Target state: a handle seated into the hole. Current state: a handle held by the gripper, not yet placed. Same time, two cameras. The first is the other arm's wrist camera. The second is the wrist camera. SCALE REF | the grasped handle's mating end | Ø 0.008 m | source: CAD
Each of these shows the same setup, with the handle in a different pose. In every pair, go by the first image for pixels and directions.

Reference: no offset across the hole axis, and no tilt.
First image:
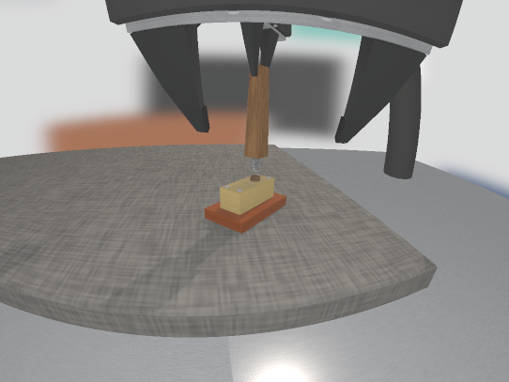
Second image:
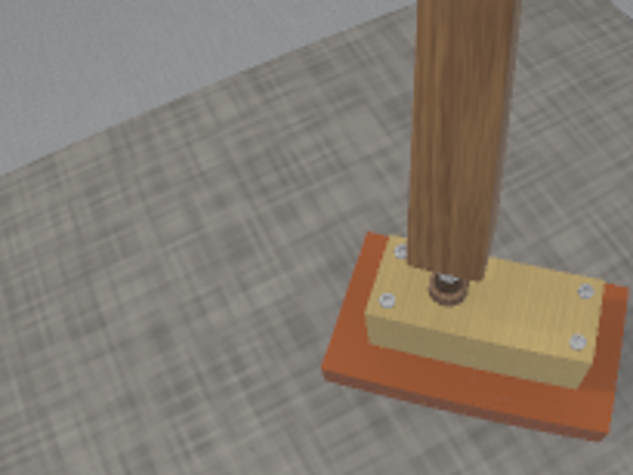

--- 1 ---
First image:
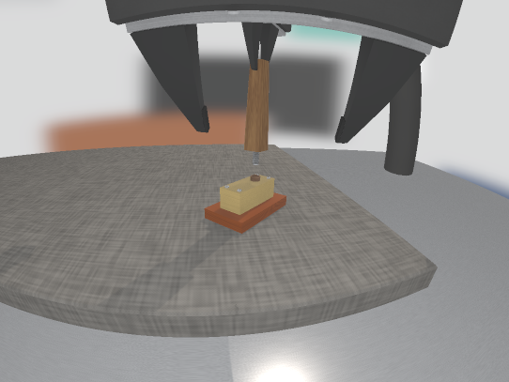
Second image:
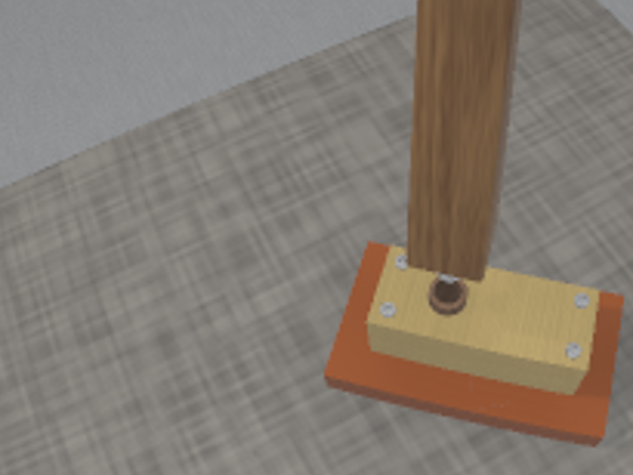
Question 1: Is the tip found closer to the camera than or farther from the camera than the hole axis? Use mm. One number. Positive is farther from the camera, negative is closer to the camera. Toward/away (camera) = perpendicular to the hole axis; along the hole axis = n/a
0

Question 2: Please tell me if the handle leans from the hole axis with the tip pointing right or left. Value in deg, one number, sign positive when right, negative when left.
0
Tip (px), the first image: (255, 164)
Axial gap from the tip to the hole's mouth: 14 mm
